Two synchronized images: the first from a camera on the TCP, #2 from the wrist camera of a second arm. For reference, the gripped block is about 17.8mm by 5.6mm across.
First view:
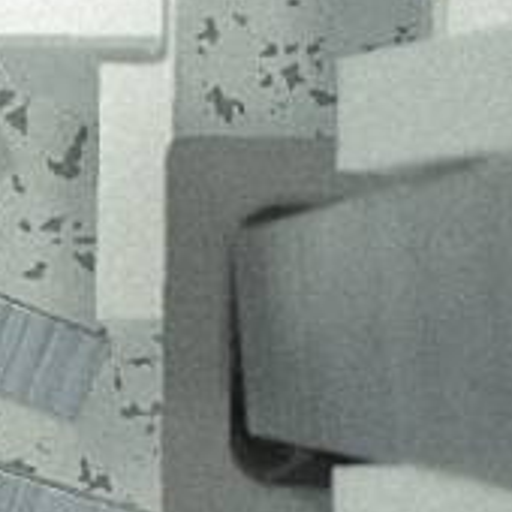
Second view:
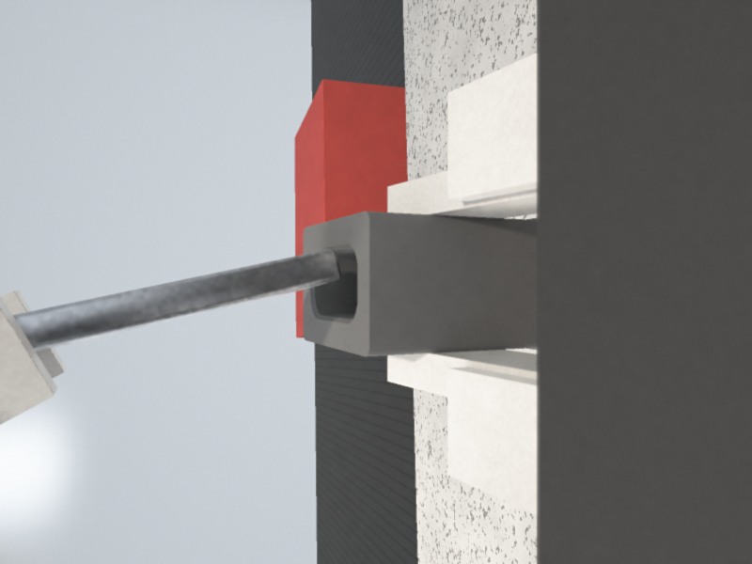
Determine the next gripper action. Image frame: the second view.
Tilt the gripped block's rear end 12° up in the image, pivoting on its tip. Twist it 6° clockwise, as seen from its rear end. Move the gripped block 3 mm down in the image. Then guide it straight in.
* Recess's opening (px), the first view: (302, 346)
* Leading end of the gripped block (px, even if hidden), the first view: (269, 331)
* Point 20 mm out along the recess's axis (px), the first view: (306, 348)
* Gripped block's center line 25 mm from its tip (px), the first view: (341, 328)
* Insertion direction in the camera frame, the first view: [-0.01, 0.00, 1.00]
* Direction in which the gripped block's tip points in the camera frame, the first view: [-0.22, 0.01, 0.98]
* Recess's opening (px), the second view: (331, 283)
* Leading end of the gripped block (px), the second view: (324, 268)
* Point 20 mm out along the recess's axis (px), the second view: (226, 283)
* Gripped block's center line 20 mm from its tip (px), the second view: (219, 291)
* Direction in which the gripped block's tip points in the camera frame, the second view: [0.89, -0.21, 0.41]
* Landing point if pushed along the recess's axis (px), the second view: (334, 268)
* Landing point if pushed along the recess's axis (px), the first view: (269, 331)
